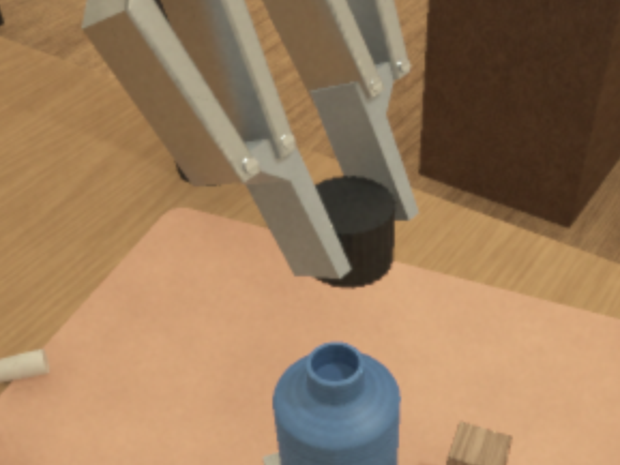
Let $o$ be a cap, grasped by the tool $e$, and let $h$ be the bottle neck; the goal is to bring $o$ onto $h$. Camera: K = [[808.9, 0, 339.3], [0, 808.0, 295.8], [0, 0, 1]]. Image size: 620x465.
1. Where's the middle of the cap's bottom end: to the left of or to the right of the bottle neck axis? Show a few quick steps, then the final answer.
Leading end at [349, 257], bottle neck at [335, 362]
Gap along the axis ≈ 67.0 mm
Pushed straight on, it lands at [351, 382]
Its miss has a component of 15.9 px right
Scale that way ≈ 2.46 px/mm
Offset = 15.9 / 2.46 = 6.5 mm
Answer: Right
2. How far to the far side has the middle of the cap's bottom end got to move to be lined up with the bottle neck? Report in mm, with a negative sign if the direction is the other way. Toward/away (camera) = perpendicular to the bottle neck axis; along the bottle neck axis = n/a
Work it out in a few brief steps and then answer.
Leading end at [349, 257], bottle neck at [335, 362]
Gap along the axis ≈ 67.0 mm
Pushed straight on, it lands at [351, 382]
Its miss has a component of 20.1 px to the near side
Scale that way ≈ 1.88 px/mm
Offset = 20.1 / 1.88 = 10.7 mm
Answer: 10.7
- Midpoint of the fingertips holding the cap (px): [357, 243]
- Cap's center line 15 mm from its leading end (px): [348, 224]
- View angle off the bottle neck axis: 41 deg
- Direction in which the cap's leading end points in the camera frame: [0.02, 0.71, 0.70]
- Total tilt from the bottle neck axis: 0 deg
